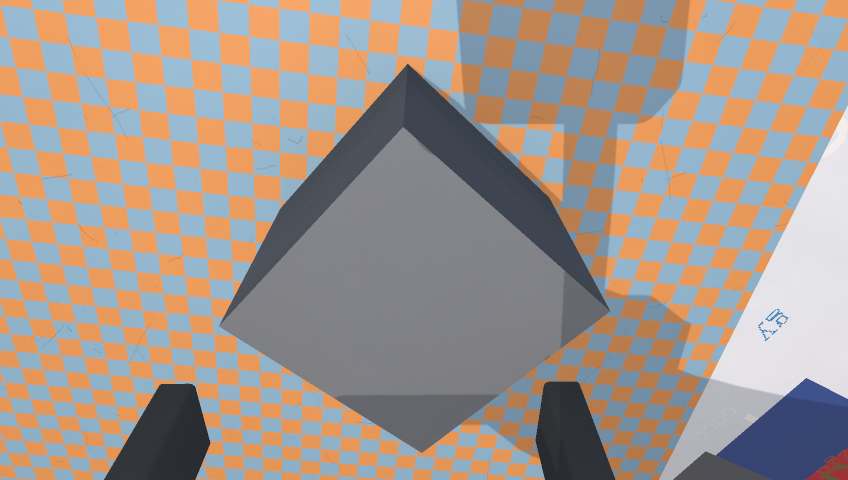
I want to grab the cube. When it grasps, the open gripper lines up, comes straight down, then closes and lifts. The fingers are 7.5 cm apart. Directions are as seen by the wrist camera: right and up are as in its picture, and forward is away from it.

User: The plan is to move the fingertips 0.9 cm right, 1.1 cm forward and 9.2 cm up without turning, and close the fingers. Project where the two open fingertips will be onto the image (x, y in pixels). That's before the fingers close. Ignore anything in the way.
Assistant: (260, 22) and (567, 23)

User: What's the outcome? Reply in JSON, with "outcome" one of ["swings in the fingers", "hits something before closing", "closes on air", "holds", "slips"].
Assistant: {"outcome": "closes on air"}

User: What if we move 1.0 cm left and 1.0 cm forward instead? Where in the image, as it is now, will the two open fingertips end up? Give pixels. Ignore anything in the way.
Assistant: (179, 400) and (488, 398)

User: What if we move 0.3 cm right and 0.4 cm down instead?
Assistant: (216, 431) and (551, 429)

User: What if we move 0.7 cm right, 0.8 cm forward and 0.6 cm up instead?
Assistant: (249, 376) and (562, 374)

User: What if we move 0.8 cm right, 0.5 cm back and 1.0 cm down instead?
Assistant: (232, 469) and (581, 466)
